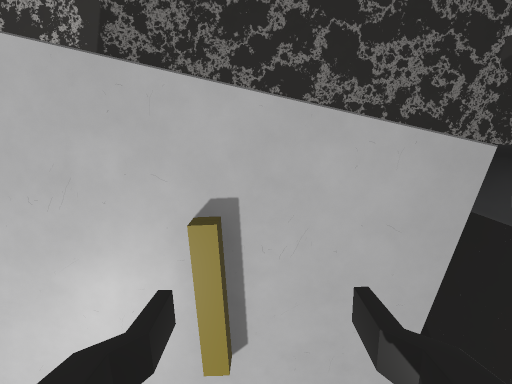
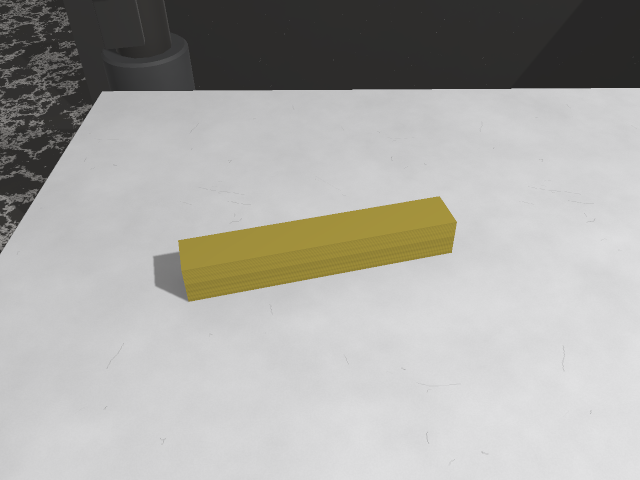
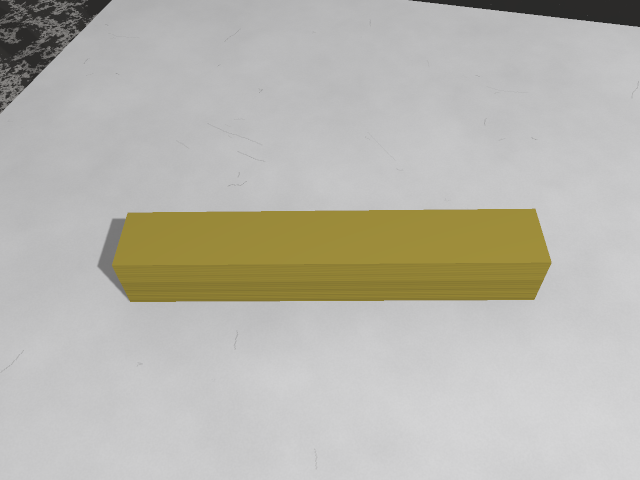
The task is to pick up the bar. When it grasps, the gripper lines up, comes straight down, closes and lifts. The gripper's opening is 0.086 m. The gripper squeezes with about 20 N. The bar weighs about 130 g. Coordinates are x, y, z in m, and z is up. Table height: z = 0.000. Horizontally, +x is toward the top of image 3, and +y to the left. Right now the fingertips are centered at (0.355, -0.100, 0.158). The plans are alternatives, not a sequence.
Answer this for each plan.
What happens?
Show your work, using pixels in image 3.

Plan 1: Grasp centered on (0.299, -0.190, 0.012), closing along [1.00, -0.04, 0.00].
Open fingertips: (323, 339) and (329, 184)
Their height above the table: 0.012 m
Way in: clear.
The fingers overlap it by 0.015 m from their tips.
Width at the pads: 0.028 m
Once gripped, the pads press on it head-on.
Weight: about 130 g
Center of mass: (329, 256), 0.002 m horizontally from the middle of where it's gripped
The pads can hold that.
Answer: It's held firmly, and lifts cleanly.

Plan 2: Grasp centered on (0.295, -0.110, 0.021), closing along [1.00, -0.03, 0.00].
Open fingertips: (116, 336) and (161, 178)
Their height above the table: 0.021 m
Way in: clear.
The fingers overlap it by 0.006 m from their tips.
Width at the pads: 0.029 m
Once gripped, the pads press on it head-on.
Weight: about 130 g
Center of mass: (329, 256), 0.082 m horizontally from the middle of where it's gripped
The pads can hold that.
Answer: It's held firmly, and lifts cleanly.
